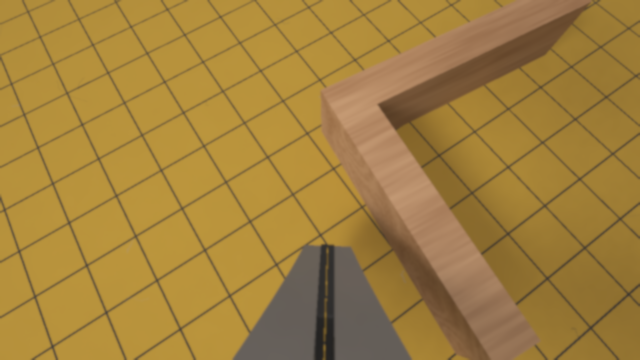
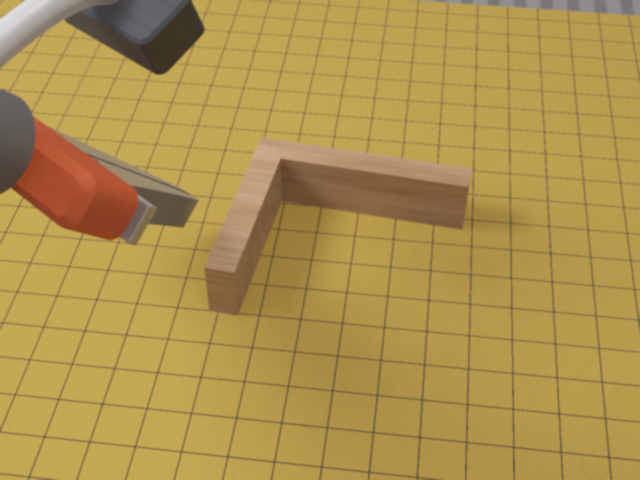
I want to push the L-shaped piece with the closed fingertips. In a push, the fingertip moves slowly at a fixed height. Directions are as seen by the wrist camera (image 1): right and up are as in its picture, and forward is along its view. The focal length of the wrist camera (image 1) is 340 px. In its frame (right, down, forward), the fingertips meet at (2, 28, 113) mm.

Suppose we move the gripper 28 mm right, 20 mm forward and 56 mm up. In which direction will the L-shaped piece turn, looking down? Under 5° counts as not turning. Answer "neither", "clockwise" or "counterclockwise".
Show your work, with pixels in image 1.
The push goes from (327, 264) to (398, 109).
In image 1, it goes mostly up.
The center of mass is at (436, 131). Projected to the push's height, it's at (441, 123).
The push's line passes left of the center of mass.
Pushing up, left of the center of mass, turns it clockwise.
Answer: clockwise
